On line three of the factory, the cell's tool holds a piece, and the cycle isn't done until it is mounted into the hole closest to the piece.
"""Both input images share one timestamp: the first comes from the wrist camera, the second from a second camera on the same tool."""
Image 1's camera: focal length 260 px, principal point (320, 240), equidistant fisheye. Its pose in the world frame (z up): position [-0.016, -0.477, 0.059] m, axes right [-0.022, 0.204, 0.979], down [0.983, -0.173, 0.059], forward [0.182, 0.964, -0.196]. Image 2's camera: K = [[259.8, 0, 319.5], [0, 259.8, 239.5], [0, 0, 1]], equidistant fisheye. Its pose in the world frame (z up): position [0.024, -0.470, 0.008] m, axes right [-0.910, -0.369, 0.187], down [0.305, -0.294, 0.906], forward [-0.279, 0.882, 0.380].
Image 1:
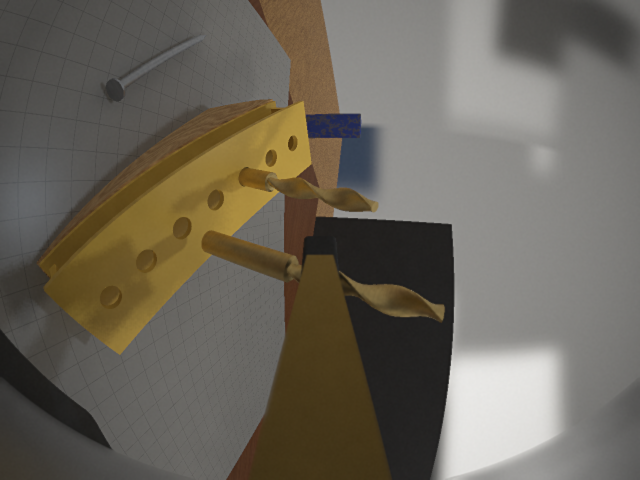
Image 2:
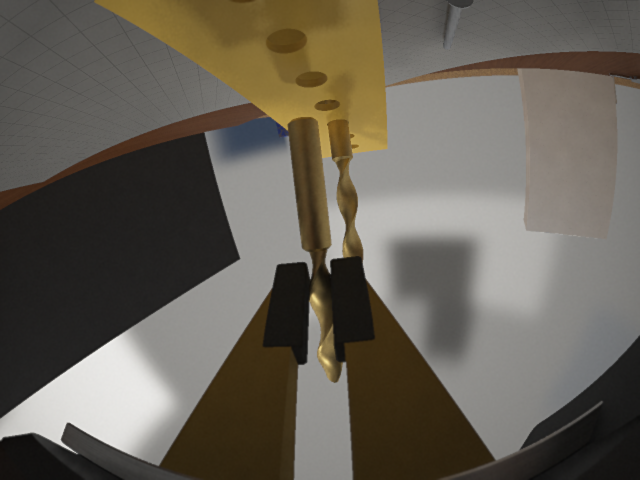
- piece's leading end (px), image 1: (208, 240)
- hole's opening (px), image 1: (182, 228)
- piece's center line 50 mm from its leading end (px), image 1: (342, 285)
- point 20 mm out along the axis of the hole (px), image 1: (215, 244)
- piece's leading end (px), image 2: (302, 120)
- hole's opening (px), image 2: (311, 79)
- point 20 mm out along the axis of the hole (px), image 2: (319, 147)
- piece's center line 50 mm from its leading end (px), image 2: (323, 300)
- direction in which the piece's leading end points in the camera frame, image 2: [-0.11, -0.98, -0.16]
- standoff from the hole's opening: 10.6 mm
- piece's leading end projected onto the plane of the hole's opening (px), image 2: (298, 87)
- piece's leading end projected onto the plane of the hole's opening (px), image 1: (191, 232)

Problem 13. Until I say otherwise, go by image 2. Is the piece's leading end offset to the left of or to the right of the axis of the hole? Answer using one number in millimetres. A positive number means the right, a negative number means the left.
-3.6

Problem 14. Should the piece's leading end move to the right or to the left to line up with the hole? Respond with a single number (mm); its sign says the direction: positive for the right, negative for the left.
3.6

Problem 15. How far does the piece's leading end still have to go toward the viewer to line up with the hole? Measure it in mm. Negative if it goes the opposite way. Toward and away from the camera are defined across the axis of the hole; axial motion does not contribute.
3.5

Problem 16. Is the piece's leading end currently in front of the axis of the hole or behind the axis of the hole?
behind

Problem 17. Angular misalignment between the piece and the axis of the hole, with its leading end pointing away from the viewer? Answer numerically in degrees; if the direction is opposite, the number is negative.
-6

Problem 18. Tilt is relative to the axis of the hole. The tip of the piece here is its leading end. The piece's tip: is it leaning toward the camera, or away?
toward

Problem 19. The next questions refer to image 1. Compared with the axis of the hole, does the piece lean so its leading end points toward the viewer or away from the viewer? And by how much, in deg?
toward, 4°

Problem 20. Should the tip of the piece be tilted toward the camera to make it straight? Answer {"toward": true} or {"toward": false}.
{"toward": false}
